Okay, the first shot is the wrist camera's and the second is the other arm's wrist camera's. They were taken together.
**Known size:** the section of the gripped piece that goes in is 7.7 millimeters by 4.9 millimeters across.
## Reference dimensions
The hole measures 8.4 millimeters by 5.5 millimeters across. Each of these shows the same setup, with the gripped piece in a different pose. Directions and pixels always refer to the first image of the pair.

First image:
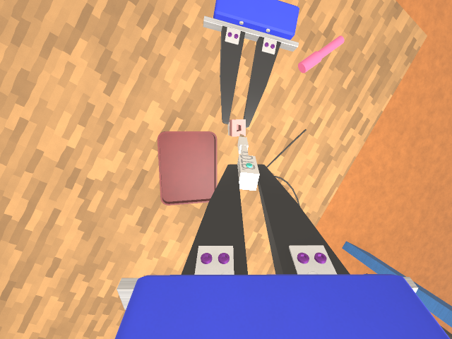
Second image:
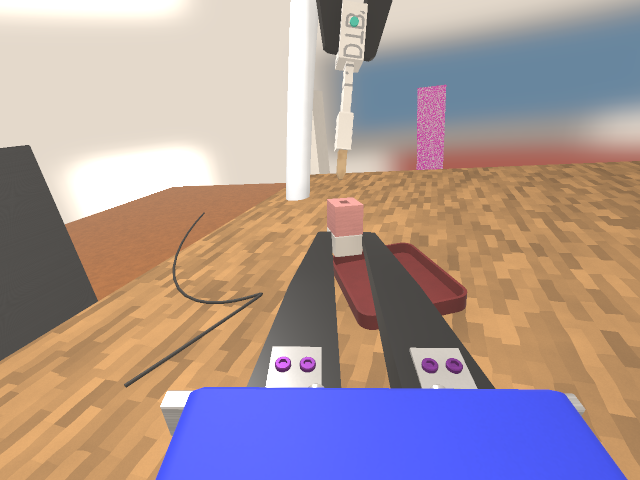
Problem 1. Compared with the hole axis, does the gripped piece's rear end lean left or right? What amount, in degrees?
left, 9°

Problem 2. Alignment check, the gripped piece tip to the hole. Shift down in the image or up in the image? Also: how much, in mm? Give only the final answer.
up, 8.8 mm

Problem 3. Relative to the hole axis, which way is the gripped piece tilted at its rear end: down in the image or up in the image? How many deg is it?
down, 17°

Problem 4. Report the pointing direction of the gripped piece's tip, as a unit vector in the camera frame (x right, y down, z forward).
[-0.01, -0.49, 0.87]

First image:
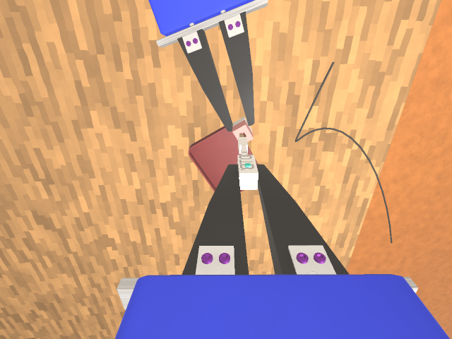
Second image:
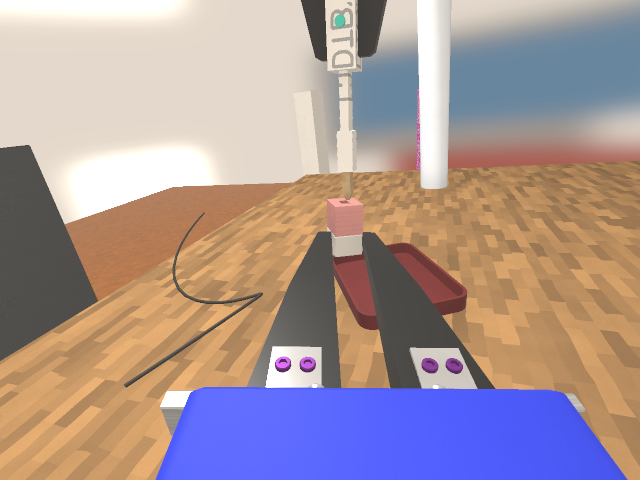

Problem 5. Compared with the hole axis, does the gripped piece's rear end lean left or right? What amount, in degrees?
right, 2°

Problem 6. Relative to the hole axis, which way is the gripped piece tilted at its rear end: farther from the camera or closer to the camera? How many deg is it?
closer, 1°

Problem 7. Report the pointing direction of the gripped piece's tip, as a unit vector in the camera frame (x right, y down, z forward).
[-0.01, -0.49, 0.87]

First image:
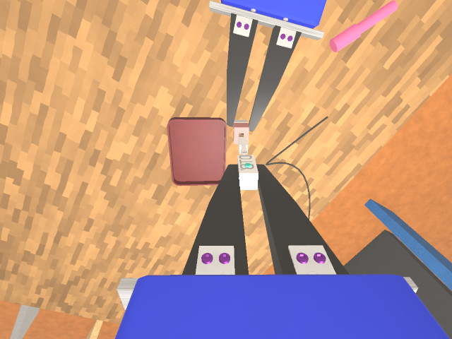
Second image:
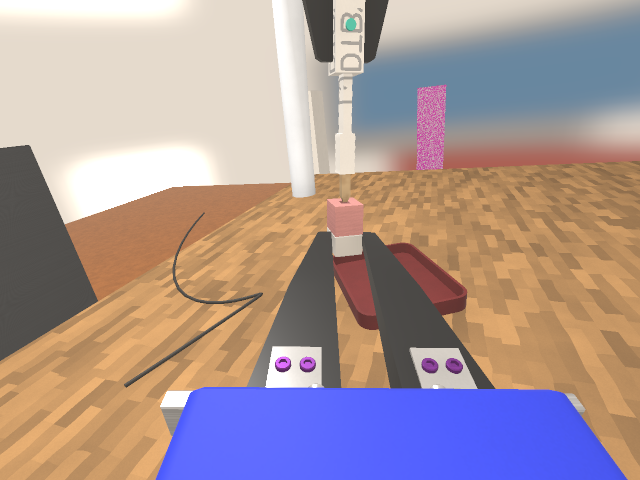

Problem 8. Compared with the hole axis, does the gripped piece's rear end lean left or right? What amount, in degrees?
0°

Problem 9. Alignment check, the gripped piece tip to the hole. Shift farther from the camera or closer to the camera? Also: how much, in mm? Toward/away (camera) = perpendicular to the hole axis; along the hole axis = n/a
0.0 mm

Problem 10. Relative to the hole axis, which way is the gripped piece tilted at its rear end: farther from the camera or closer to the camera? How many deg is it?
0°

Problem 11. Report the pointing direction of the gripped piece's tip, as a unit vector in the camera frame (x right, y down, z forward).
[-0.01, -0.49, 0.87]
